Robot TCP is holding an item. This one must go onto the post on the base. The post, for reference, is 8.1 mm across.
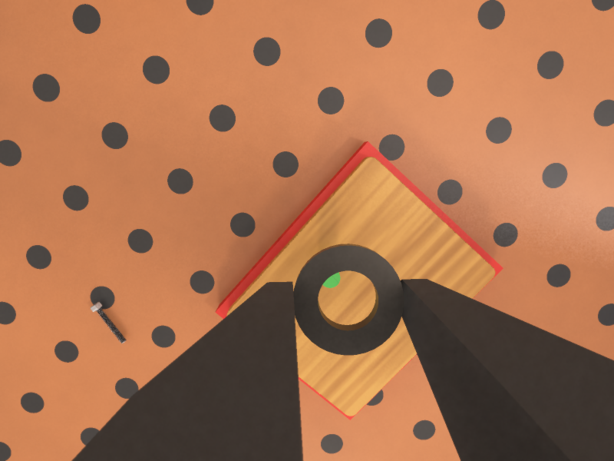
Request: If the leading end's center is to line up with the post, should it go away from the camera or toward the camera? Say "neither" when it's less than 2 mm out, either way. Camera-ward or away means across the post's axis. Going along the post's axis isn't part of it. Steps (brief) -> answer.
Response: Leading end at (346, 296), post at (330, 278)
Gap along the axis ≈ 55.1 mm
Pushed straight on, it lands at (331, 247)
Its miss has a component of 29.7 px toward the camera
Scale that way ≈ 2.43 px/mm
Offset = 29.7 / 2.43 = 12.2 mm
So: away

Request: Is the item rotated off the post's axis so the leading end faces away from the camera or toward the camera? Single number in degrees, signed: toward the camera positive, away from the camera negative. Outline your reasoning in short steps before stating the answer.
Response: If it were straight, the item would be seen about 21° from end-on
It's seen about 13° from end-on
Its tail end leans 21 - 13 = 8° toward the camera, so its leading end points away from the camera
So: -8
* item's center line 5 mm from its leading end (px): (348, 300)
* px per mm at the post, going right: 2.5
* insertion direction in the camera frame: [-0.02, -0.20, 0.98]
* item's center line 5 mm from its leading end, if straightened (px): (348, 303)
